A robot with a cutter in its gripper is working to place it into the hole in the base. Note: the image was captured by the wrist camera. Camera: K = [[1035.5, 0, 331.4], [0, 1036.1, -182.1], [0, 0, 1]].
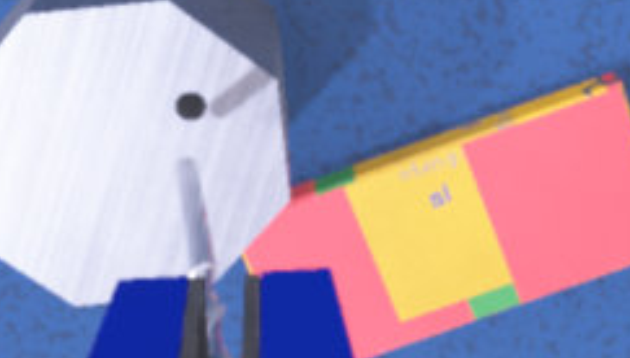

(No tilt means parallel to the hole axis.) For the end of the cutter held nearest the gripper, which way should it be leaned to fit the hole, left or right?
left

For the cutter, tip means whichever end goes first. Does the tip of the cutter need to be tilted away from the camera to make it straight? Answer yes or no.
no

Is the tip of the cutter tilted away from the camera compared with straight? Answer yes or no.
yes

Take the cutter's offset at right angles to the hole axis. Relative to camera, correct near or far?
Near

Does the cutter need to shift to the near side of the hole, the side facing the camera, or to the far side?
near
